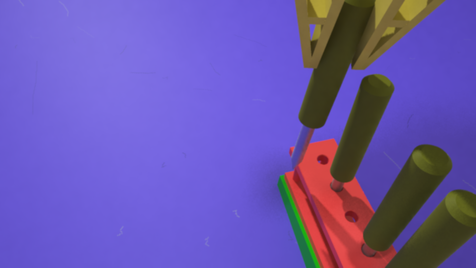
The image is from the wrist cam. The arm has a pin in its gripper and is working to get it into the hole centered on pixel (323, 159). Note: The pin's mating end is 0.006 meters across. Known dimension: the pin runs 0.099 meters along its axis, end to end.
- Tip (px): (293, 168)
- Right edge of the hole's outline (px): (328, 161)
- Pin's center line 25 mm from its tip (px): (304, 138)
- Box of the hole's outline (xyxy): [317, 154, 328, 164]
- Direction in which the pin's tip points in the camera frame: [-0.11, 0.64, 0.76]
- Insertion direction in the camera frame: [-0.02, 0.64, 0.76]
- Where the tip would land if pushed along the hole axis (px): (291, 175)
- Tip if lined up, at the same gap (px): (325, 152)
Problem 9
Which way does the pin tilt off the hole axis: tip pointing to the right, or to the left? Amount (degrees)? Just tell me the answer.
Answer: 5° left
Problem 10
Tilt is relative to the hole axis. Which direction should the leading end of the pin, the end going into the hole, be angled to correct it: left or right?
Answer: right
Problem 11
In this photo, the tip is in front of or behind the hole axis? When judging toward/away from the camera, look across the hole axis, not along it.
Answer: In front
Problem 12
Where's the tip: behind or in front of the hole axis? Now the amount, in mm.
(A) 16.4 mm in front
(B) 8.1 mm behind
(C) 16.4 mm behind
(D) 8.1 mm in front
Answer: A
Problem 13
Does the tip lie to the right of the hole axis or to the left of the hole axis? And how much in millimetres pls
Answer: 14.0 mm left
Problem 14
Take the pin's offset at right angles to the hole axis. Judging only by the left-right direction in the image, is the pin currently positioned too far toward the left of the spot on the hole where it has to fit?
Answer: Yes
